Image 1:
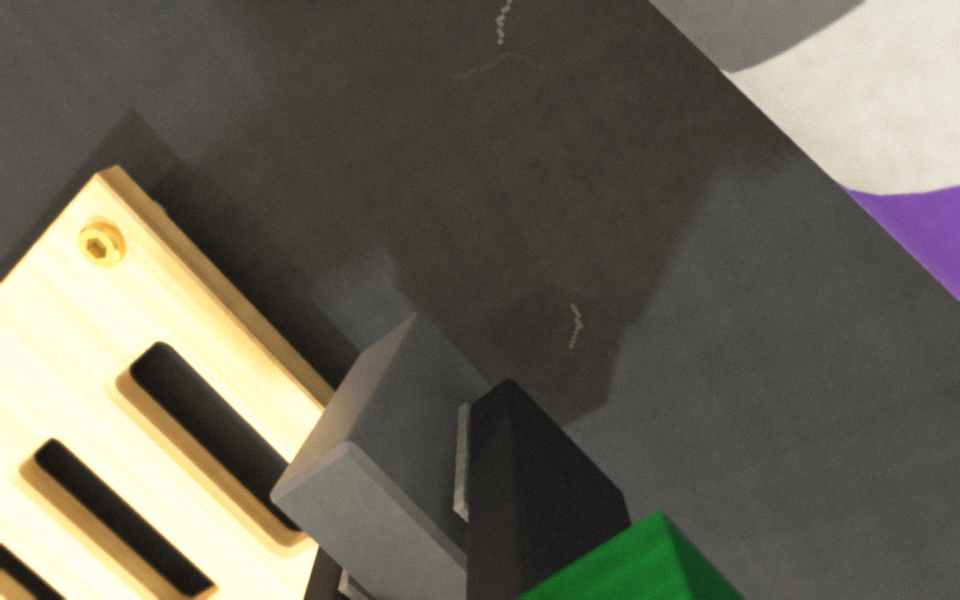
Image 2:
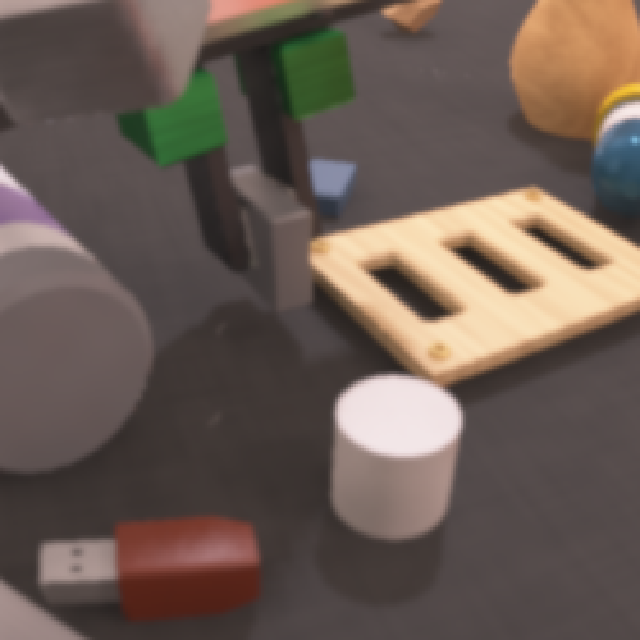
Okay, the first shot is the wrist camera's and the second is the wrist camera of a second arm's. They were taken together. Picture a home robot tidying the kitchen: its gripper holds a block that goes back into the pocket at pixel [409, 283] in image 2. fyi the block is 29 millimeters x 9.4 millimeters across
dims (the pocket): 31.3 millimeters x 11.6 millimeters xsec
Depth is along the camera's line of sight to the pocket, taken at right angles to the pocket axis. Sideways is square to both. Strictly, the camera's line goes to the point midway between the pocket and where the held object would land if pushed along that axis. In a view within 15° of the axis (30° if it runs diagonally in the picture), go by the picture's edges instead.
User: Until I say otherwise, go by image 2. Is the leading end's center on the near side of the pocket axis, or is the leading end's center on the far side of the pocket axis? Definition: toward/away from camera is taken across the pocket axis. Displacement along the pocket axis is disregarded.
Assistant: Near side

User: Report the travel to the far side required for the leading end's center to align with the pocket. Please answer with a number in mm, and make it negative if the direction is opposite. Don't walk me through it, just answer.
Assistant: +4.4

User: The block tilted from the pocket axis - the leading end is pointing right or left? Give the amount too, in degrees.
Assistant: 3° right

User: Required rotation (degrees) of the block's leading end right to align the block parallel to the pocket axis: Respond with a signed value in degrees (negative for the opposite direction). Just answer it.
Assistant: -3
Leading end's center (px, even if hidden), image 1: (480, 428)
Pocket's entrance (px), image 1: (223, 455)
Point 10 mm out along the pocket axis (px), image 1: (176, 510)
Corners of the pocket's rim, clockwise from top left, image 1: (103, 386), (155, 338), (340, 522), (282, 557)
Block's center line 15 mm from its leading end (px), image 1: (453, 526)
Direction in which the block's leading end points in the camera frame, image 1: [0.16, -0.41, 0.90]
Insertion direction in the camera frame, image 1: [0.20, -0.42, 0.89]
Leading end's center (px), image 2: (266, 280)
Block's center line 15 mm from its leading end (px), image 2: (263, 223)
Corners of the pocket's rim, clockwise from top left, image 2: (354, 260), (393, 250), (468, 309), (427, 322)
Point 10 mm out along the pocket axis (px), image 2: (412, 247)
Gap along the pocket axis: 1.6 mm
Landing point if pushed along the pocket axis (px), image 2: (266, 286)
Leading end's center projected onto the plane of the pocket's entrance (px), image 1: (483, 420)

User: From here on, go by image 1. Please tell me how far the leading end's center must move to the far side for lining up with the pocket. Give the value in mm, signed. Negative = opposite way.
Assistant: +24.7

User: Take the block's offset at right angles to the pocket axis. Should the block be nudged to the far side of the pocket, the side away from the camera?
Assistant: Yes
